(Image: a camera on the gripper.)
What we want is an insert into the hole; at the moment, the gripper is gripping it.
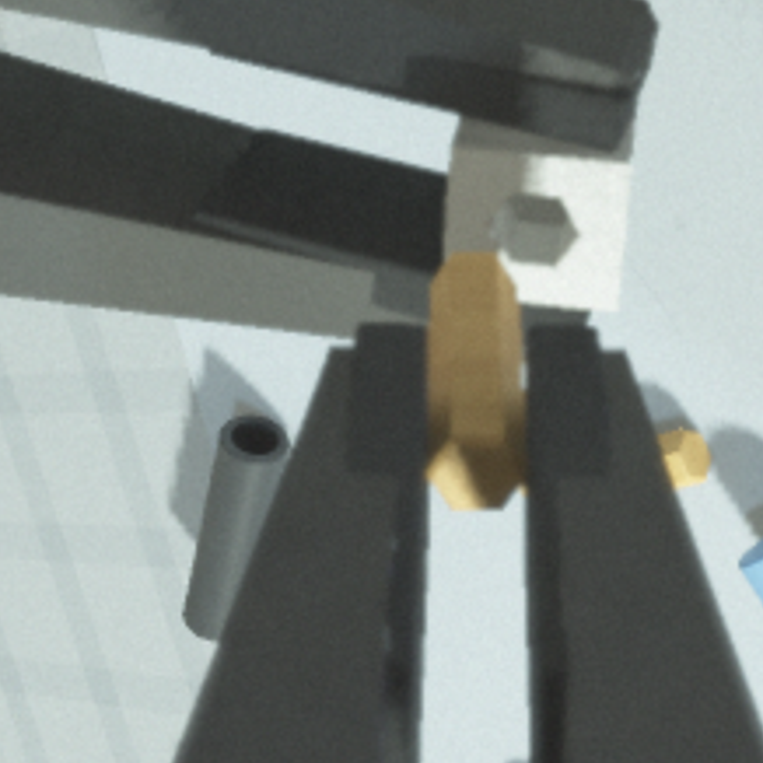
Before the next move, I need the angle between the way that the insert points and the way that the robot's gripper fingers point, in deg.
1°
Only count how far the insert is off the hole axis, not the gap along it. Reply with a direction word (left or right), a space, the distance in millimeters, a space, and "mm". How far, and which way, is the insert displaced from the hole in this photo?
left 4.3 mm
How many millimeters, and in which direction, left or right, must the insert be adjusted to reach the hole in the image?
4.3 mm, right
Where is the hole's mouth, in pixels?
(534, 230)
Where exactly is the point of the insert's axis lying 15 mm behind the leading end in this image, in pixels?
(475, 371)
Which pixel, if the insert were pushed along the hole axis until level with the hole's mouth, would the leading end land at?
(479, 262)
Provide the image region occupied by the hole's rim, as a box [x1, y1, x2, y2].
[490, 193, 578, 267]
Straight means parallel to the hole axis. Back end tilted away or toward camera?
toward
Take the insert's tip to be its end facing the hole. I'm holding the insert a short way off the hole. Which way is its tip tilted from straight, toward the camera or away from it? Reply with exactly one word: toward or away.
away
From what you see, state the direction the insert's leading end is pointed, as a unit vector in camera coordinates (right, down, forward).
[0.02, -0.42, 0.91]
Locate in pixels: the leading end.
(474, 282)
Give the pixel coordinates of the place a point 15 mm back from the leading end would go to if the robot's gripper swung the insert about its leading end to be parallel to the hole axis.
(451, 371)
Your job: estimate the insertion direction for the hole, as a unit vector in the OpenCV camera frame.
[0.16, -0.42, 0.89]
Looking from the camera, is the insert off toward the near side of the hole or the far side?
Far side
